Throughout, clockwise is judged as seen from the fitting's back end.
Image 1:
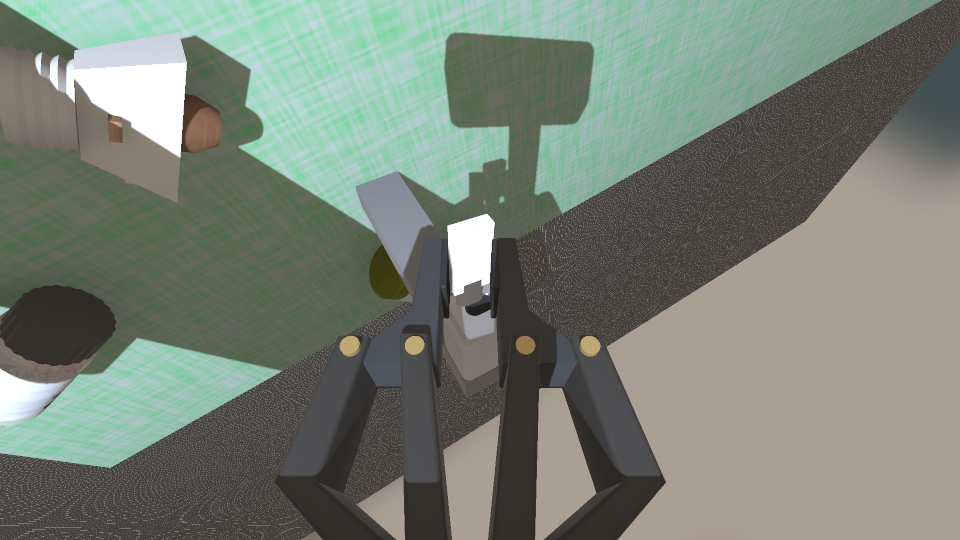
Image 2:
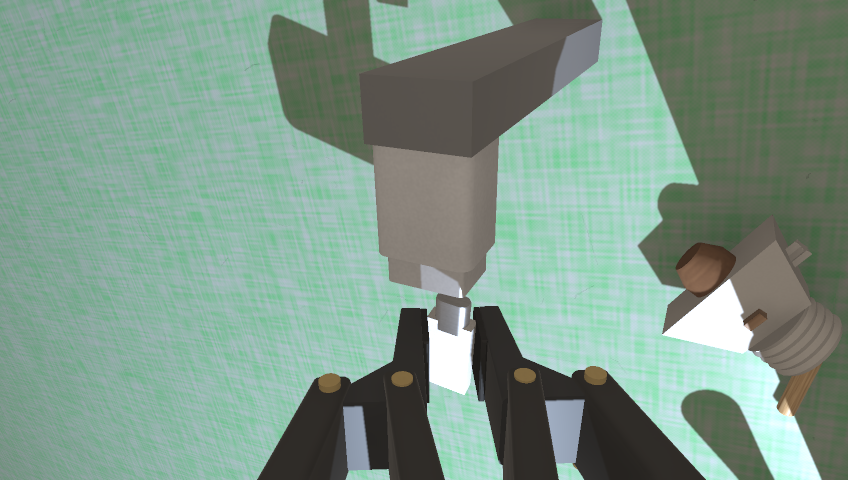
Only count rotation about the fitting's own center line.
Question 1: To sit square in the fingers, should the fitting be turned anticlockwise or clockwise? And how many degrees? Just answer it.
28 degrees clockwise
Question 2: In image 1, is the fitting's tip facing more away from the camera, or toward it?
Away
